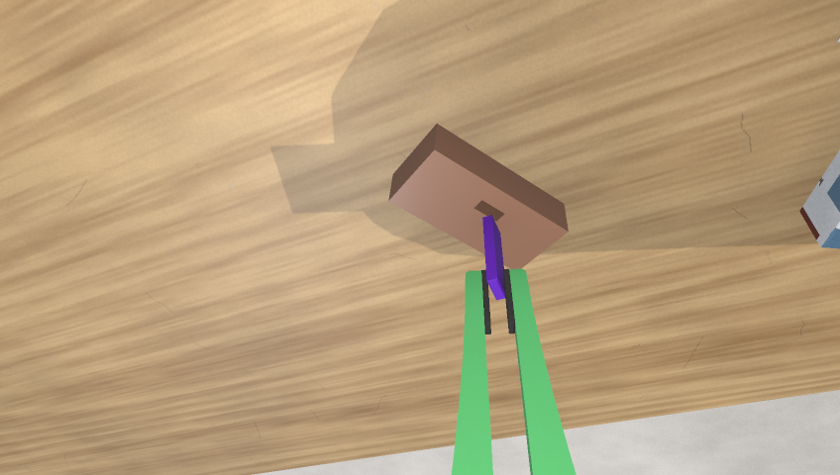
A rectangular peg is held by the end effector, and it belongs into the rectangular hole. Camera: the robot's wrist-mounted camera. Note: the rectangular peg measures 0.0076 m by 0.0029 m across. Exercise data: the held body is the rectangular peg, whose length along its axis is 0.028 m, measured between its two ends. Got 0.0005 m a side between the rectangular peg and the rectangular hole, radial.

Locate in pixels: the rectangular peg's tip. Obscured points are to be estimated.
[491, 224]
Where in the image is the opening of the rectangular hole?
[489, 210]
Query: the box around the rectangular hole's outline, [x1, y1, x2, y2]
[473, 200, 505, 221]
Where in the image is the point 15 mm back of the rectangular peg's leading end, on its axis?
[494, 257]
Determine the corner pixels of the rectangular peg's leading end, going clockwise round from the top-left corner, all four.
[484, 217], [490, 215], [498, 231], [492, 233]
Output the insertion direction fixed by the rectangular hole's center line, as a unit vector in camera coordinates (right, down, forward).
[0.07, -0.70, 0.71]
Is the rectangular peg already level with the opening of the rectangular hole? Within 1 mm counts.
Yes
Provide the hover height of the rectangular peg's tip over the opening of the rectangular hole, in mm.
0.5
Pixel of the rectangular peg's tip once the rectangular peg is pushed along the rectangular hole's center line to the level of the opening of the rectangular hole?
[491, 223]
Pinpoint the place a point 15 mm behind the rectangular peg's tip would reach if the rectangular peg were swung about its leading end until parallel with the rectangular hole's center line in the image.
[492, 261]
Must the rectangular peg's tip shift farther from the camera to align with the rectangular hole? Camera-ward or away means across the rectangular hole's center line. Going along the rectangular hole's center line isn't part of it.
No
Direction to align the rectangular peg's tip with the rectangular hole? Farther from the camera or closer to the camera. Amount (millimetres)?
5.1 mm closer
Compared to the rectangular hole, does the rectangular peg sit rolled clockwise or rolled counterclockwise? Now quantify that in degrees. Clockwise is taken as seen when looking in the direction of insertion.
31° clockwise
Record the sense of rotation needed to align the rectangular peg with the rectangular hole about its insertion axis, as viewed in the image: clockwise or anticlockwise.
anticlockwise
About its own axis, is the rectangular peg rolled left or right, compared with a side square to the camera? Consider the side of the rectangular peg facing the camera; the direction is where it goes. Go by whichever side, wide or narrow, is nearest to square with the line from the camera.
Left
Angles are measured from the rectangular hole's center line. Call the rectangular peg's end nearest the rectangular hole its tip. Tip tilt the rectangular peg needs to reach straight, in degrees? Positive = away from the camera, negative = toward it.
-6°
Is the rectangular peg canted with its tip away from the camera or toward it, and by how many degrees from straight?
Tip away from the camera, 6°
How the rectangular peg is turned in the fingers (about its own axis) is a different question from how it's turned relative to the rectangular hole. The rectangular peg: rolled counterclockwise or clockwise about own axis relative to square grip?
Counterclockwise
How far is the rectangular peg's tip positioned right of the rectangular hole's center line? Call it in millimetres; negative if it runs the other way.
0.5
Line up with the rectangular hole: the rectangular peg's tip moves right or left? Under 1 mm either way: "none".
none
